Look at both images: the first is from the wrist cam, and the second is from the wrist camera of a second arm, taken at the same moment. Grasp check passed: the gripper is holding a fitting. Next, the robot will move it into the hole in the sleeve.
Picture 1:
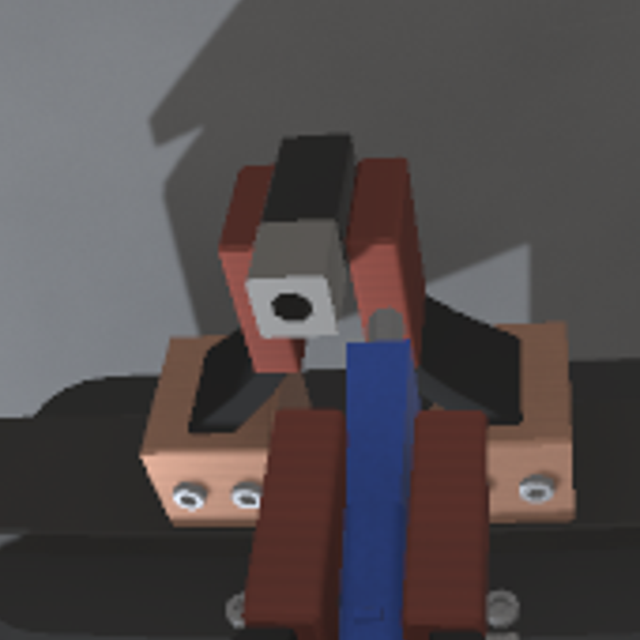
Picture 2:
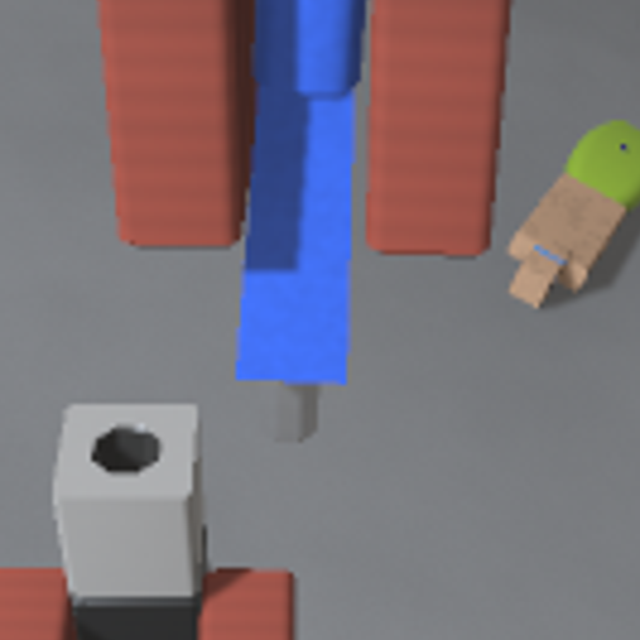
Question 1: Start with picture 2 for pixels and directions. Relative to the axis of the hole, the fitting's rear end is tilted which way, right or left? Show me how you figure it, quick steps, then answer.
Tip at (287, 424)
20 mm back along its center line: (303, 122)
If it were straight, that would be at (284, 120)
The difference has a component of 18.9 px right
At about 20.62 px/mm, that's 18.9 / 20.62 = 0.9 mm
Its rear end leans asin(0.9 / 20) = 3° that way, so its tip points left
Final answer: Right
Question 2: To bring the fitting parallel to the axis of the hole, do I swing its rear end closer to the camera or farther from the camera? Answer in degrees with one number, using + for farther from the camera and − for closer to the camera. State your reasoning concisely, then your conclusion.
If it were straight, the fitting would be seen about 47° from end-on
It's seen about 47° from end-on
Its rear end leans 47 - 47 = 0°
Final answer: 0
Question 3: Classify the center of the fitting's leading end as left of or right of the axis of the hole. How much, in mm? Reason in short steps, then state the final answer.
Tip at (287, 424), hole at (126, 449)
Gap along the axis ≈ 2.1 mm
Pushed straight in, it lands at (288, 450)
Its miss has a component of 161.5 px right
Scale that way ≈ 17.25 px/mm
Offset = 161.5 / 17.25 = 9.4 mm
Final answer: 9.4 mm right
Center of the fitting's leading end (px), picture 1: (386, 319)
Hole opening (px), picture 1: (292, 307)
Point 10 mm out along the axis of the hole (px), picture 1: (278, 384)
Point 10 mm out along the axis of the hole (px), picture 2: (111, 314)
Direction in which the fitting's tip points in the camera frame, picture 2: [-0.05, 0.72, 0.69]
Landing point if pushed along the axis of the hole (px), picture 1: (387, 304)
